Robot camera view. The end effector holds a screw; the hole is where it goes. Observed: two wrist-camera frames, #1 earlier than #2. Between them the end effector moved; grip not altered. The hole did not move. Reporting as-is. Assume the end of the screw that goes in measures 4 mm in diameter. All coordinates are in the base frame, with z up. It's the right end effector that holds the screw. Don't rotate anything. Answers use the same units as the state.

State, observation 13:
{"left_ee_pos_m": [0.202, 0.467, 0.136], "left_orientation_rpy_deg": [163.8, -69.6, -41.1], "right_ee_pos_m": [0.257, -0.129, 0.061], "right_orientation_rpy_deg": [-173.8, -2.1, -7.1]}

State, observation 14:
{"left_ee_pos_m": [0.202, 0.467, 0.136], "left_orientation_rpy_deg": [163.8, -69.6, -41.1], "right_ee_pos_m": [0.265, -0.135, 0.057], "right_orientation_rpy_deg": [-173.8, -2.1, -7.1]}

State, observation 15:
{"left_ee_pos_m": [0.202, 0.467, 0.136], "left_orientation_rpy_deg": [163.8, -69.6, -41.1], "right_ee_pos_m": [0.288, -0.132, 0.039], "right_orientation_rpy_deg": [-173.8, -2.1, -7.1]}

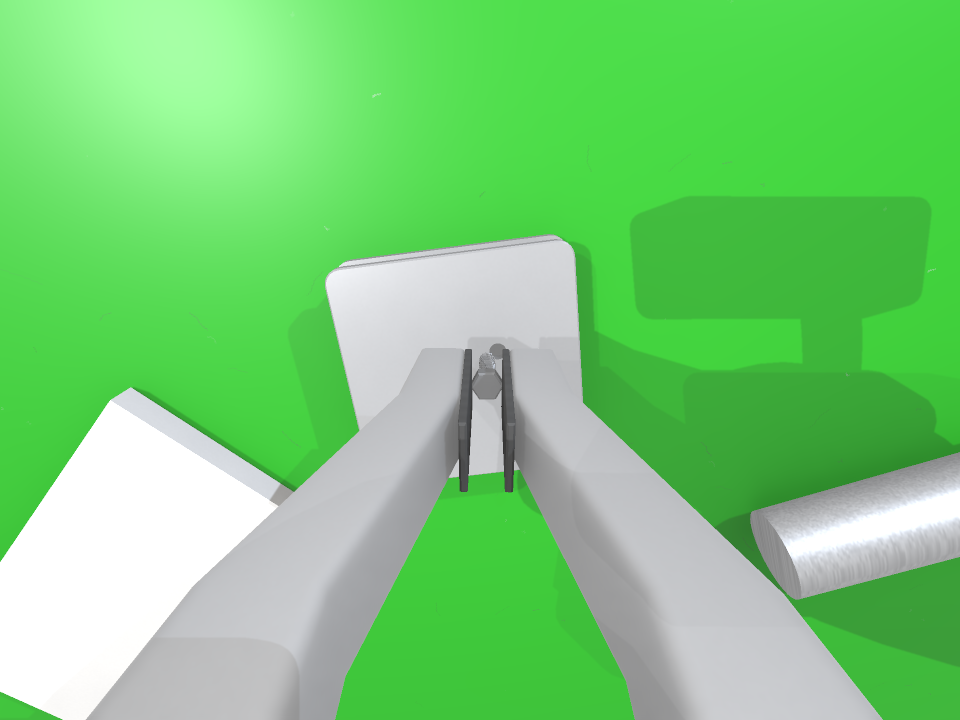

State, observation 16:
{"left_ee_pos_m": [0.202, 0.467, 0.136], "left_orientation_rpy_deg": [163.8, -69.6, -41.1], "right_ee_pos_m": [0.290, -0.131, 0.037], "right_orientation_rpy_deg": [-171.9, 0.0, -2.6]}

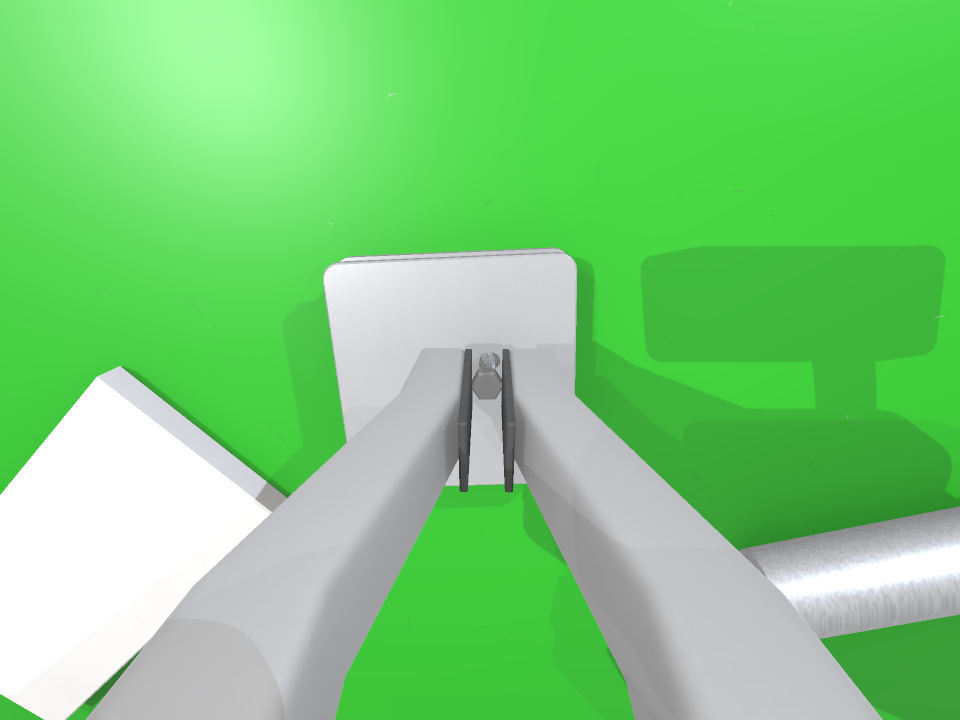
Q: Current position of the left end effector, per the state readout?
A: [0.202, 0.467, 0.136]
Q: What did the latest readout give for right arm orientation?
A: [-171.9, 0.0, -2.6]
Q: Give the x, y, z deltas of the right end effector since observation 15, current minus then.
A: [0.002, 0.001, -0.002]
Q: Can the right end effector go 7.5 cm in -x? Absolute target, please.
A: [0.215, -0.131, 0.037]
